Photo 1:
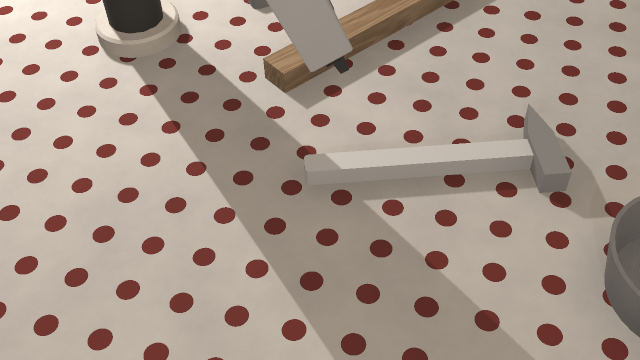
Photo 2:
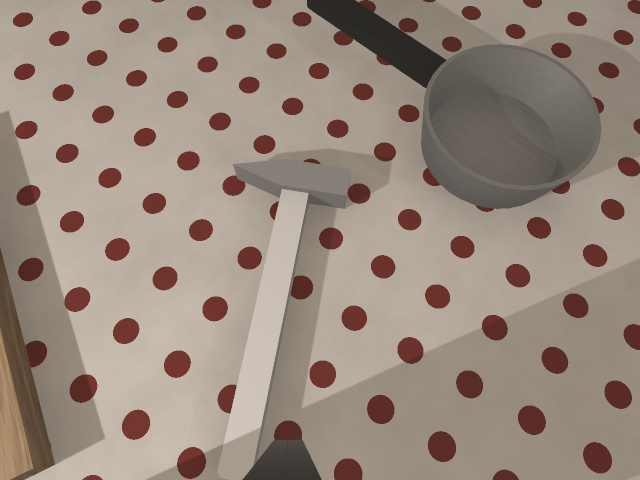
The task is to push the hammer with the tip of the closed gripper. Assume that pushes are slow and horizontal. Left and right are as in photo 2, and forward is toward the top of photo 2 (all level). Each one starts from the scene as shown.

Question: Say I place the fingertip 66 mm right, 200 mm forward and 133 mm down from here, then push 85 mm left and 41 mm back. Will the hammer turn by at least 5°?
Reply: No.

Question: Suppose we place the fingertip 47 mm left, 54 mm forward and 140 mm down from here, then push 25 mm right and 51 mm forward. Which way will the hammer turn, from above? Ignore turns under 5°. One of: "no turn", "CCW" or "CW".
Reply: CCW

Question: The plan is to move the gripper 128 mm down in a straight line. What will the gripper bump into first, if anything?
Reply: Nothing

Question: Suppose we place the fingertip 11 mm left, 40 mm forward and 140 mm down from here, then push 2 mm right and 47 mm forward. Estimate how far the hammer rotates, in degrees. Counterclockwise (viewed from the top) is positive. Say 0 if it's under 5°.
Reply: 0

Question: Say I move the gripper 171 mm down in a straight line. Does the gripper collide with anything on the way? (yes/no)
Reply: yes
